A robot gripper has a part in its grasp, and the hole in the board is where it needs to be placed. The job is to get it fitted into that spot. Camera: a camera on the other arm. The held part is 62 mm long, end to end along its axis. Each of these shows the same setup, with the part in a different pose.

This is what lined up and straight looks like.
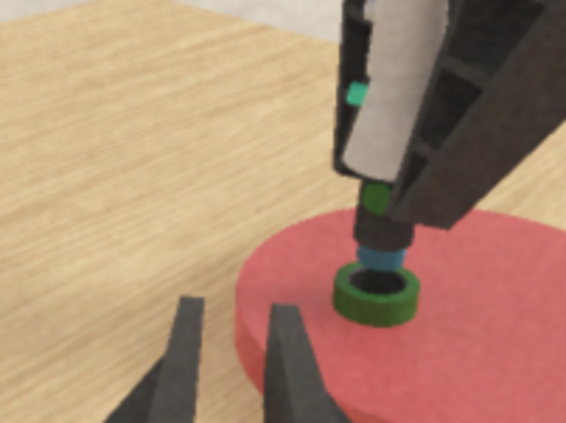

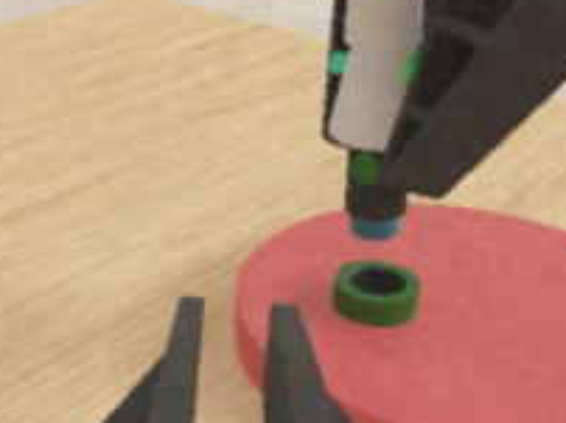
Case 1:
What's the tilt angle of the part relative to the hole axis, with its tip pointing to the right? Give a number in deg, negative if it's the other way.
3.7

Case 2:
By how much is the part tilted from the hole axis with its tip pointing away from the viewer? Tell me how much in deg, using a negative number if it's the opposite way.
3.3

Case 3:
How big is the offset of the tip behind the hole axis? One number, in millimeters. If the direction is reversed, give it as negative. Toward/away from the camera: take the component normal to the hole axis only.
-1.2

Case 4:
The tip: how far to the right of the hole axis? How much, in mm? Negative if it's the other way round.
-2.0
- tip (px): (374, 229)
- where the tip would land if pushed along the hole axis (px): (368, 281)

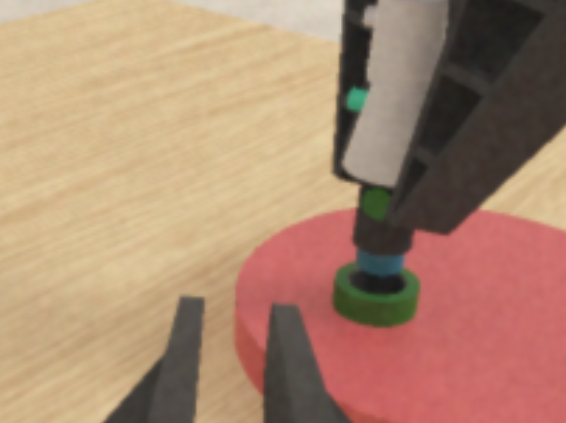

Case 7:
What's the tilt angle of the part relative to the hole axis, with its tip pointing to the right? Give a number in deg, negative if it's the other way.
-0.1

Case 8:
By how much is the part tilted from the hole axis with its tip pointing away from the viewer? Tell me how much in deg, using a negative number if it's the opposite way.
0.2

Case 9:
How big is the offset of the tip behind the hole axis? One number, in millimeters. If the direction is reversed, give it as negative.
0.6
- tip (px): (379, 264)
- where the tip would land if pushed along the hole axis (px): (377, 278)

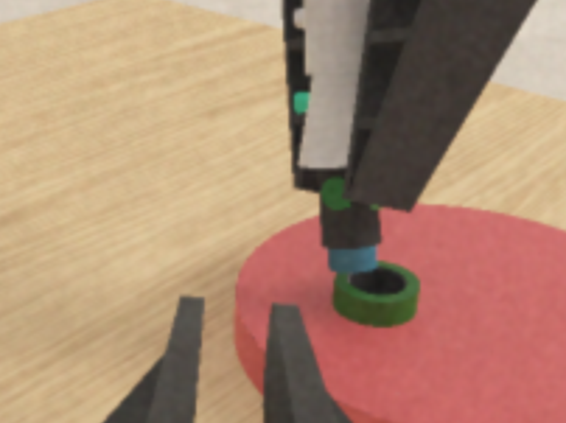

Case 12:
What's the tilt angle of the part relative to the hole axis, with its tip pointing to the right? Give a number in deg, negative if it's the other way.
9.8

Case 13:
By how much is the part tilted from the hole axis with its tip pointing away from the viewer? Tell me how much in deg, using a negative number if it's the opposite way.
-15.7

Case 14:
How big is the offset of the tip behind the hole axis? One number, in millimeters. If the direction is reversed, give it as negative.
-3.2

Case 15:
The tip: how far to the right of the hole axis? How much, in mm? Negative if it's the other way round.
-5.8
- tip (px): (352, 267)
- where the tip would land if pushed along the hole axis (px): (351, 283)

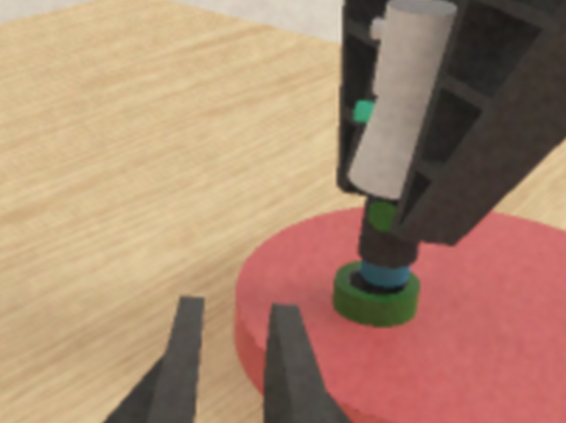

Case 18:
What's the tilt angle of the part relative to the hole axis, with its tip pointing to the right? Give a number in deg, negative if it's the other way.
-0.5

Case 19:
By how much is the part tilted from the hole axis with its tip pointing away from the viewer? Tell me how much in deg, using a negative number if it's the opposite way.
0.8

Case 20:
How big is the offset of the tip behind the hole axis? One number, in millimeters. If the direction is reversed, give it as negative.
-0.5

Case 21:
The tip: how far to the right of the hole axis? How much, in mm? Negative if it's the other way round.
1.4
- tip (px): (384, 275)
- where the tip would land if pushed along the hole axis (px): (383, 282)

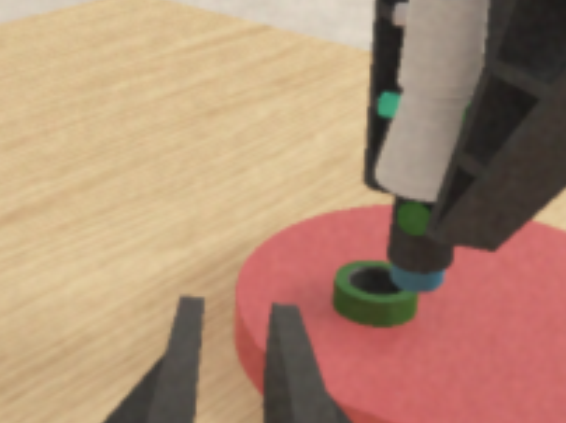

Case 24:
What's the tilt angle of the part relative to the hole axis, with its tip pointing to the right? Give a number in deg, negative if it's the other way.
1.7

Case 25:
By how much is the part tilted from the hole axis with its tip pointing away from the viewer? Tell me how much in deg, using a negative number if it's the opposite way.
3.6

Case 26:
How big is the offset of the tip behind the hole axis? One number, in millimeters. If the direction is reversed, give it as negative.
-16.0

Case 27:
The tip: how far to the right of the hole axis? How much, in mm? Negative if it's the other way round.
8.5
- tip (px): (417, 279)
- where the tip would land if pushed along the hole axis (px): (410, 321)

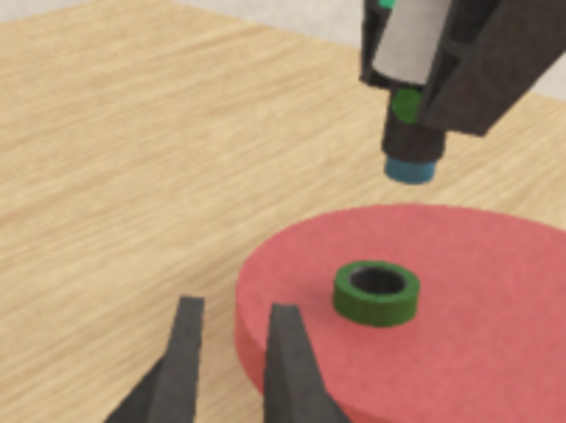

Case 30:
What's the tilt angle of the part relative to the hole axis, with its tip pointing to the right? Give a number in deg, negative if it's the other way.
-0.4

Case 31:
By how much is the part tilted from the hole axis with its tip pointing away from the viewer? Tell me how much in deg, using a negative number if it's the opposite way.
0.2

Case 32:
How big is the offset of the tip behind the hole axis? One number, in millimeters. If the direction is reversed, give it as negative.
2.3

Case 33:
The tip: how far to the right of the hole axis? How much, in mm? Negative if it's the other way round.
3.9
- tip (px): (408, 174)
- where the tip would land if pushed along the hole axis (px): (394, 277)

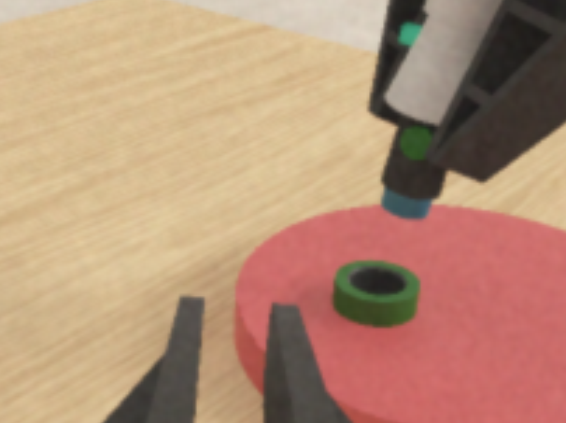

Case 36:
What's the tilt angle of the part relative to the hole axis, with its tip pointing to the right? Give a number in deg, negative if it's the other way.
-8.0

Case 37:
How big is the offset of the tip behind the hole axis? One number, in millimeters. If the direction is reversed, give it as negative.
3.0

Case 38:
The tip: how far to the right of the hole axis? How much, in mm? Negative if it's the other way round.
3.8
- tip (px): (404, 209)
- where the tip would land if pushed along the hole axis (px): (394, 276)
